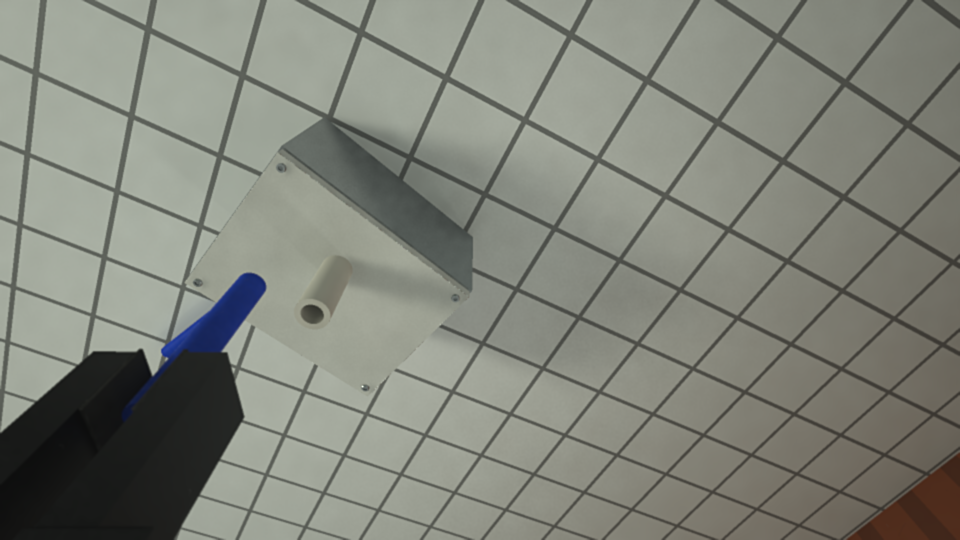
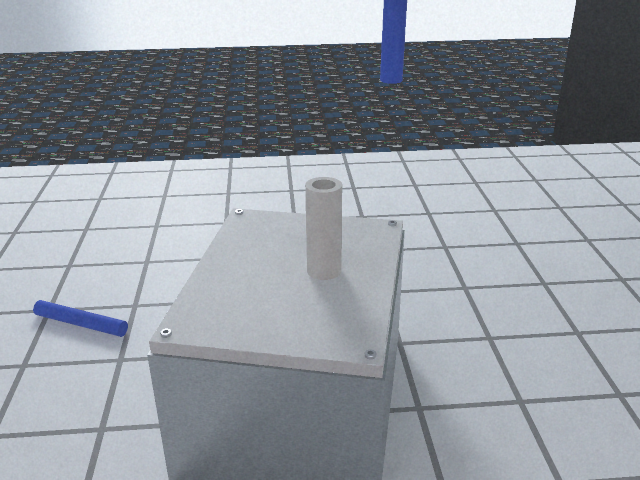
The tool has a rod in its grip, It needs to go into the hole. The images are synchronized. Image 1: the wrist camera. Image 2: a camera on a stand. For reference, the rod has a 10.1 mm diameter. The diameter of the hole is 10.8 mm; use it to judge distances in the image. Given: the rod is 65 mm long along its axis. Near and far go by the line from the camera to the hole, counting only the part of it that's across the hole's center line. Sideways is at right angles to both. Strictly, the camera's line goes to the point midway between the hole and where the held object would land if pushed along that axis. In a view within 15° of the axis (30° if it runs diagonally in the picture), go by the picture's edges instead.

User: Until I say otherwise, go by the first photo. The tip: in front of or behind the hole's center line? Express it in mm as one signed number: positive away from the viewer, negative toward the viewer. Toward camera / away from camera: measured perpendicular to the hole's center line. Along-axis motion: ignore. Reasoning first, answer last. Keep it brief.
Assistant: The first photo: tip at (251, 285), hole at (312, 314)
The second photo: tip at (391, 80), hole at (323, 184)
Let g be the gap along the axis, d the offset away from the first photo's camera, and s the offset to the right in the first photo
s ≈ -25.7 mm
In the first photo it looks -0.3 mm out along the axis: 0.6 g + 0.8 d + 0.07 s = -0.3
In the second photo it looks 46.7 mm out along the axis: 0.91 g + 0.03 d - 0.42 s = 46.7
Solving: g = 40.4 mm, d = -28.4 mm
So: -28.4

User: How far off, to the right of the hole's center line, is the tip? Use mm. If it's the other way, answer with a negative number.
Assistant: -25.7
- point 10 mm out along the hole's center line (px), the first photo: (305, 326)
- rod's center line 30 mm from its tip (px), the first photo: (213, 333)
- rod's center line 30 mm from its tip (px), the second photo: (394, 11)
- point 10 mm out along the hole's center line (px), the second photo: (323, 164)
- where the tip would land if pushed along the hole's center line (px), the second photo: (387, 163)
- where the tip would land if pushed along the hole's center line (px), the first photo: (290, 238)
